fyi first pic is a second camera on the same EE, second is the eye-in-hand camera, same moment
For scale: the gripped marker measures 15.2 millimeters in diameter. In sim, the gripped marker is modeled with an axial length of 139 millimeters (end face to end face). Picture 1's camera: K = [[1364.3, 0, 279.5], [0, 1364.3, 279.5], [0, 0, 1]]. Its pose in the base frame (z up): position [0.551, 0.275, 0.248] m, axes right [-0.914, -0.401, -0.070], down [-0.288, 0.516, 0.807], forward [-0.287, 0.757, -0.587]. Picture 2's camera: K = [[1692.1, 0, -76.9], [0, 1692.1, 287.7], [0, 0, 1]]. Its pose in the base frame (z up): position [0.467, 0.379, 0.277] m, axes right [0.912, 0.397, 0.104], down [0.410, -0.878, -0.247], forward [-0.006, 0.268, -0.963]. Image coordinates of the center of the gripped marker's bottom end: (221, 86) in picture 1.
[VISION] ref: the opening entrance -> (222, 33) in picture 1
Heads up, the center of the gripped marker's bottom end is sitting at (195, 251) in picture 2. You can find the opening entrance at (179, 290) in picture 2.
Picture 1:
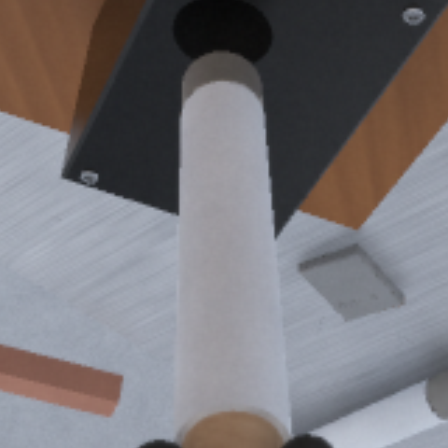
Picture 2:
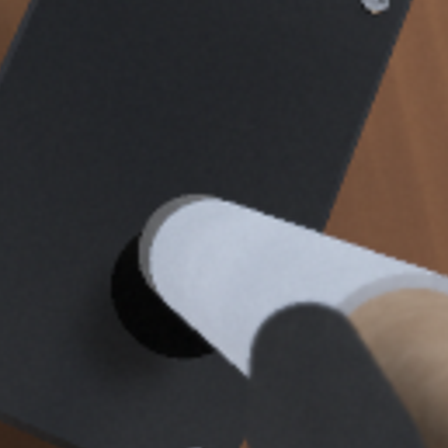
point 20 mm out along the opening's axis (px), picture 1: (212, 108)
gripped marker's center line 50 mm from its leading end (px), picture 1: (225, 220)
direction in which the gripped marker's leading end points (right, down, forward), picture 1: [-0.05, -0.55, 0.83]
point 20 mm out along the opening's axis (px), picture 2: (219, 251)
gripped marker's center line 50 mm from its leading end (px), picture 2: (264, 292)
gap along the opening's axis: 11.9 mm
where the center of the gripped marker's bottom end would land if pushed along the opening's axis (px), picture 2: (173, 274)
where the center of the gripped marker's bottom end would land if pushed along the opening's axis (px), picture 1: (227, 42)
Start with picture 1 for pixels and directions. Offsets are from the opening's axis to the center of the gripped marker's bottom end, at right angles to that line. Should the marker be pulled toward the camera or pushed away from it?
pulled
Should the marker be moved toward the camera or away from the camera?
toward the camera
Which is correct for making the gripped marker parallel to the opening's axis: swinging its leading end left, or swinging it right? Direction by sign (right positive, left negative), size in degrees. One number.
+4
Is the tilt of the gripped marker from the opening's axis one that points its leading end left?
yes
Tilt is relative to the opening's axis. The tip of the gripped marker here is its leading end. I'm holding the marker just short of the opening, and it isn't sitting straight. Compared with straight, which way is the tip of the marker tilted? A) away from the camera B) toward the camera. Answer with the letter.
A
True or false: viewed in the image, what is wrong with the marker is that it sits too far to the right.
True
